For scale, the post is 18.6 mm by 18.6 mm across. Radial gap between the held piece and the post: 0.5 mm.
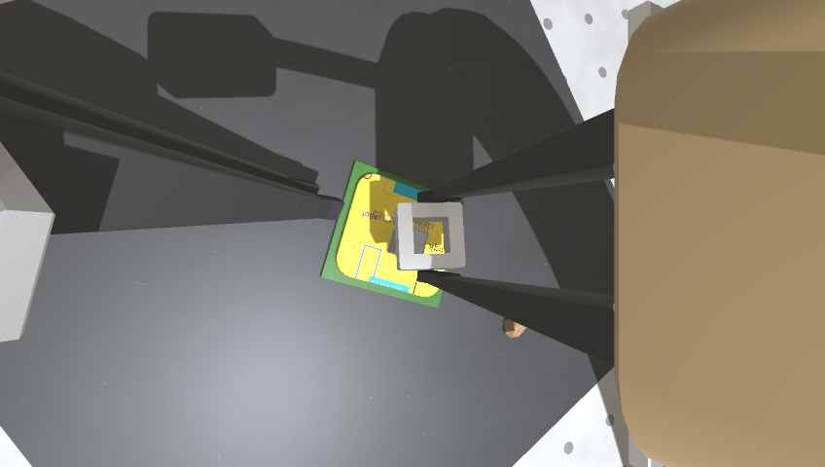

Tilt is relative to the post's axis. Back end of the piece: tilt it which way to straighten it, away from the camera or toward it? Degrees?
Away from the camera, 13°
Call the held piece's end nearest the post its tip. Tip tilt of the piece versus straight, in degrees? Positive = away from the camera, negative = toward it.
+13°
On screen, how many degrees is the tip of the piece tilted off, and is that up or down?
6°, down
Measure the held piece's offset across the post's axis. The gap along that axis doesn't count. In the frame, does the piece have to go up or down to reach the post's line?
It has to go down in the frame.
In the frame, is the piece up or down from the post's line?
It's up from the line in the frame.
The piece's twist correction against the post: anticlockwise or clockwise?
The twist correction is clockwise.
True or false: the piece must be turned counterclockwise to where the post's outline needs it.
False
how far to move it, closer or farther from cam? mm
farther, 3 mm
